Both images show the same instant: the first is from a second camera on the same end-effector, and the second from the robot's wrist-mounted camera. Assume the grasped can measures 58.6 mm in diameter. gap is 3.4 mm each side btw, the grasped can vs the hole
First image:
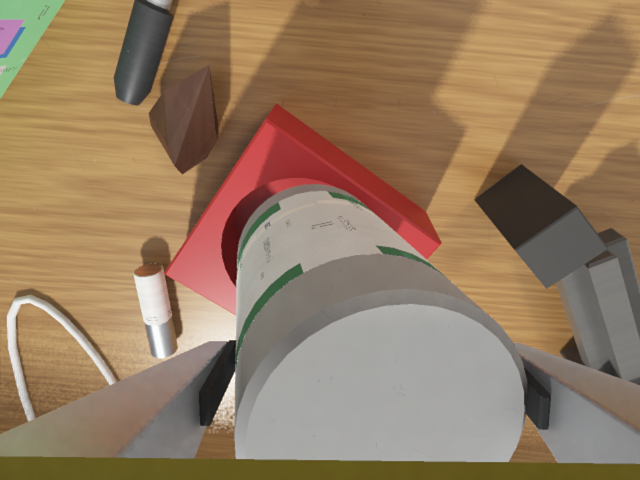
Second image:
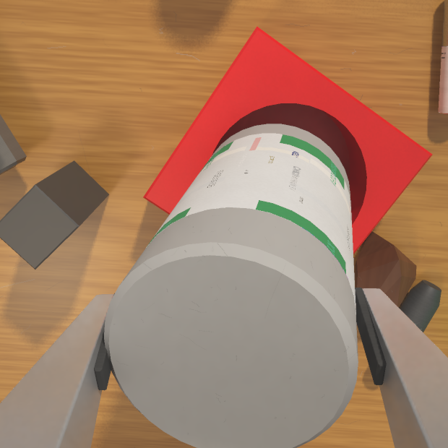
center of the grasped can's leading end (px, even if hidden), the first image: (311, 255)
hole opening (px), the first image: (299, 252)
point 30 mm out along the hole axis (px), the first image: (294, 290)
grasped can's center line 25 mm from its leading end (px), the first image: (321, 278)
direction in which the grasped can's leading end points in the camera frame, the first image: [-0.16, -0.29, 0.94]
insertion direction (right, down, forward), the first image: [0.02, -0.42, 0.91]
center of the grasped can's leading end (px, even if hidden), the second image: (274, 194)
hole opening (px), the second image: (286, 184)
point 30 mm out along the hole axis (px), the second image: (294, 202)
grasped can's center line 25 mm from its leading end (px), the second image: (267, 219)
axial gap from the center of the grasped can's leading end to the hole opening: 7 mm
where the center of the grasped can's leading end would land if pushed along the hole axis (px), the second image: (273, 190)
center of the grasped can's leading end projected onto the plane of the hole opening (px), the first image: (311, 247)
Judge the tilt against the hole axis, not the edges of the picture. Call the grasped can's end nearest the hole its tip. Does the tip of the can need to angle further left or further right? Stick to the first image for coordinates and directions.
Further right
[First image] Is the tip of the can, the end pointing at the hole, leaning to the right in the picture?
No
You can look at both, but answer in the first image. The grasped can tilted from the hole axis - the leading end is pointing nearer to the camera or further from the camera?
further
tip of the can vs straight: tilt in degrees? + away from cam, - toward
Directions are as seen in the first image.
+8.9°
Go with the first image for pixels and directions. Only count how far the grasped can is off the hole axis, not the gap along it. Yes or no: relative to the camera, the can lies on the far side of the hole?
No
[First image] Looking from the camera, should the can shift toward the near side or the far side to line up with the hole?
Far side
